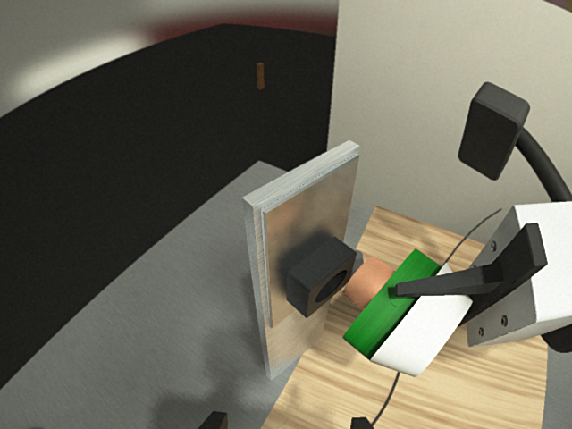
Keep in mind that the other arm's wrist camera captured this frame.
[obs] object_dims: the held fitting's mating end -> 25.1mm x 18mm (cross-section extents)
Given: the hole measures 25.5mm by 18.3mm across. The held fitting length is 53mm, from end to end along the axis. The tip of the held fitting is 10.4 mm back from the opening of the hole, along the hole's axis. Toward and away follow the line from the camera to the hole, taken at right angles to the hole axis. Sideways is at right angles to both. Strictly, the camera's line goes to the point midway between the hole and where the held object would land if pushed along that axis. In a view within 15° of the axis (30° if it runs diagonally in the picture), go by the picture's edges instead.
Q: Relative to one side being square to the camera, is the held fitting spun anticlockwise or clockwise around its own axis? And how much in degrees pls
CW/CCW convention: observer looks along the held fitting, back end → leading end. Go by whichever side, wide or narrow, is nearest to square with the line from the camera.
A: clockwise, 13.2°
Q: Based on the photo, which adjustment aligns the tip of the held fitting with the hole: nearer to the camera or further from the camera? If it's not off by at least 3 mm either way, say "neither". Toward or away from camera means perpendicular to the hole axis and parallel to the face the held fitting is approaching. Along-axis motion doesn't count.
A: further
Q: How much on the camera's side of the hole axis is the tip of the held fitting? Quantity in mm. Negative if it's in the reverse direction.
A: 10
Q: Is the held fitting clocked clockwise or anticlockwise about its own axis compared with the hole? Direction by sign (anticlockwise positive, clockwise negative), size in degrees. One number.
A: 21.4
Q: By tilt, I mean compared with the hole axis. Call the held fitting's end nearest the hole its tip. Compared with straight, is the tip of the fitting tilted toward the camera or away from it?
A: The tip is tilted 2.0° toward the camera.
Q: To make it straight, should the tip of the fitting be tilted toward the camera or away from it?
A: The tip should be tilted 2.0° away from the camera.
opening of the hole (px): [331, 286]
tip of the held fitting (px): [358, 274]
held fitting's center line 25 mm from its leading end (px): [398, 305]
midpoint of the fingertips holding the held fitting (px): [393, 299]
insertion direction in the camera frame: [-0.68, -0.52, 0.52]
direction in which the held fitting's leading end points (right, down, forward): [-0.69, -0.53, 0.49]
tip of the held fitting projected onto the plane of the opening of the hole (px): [343, 262]
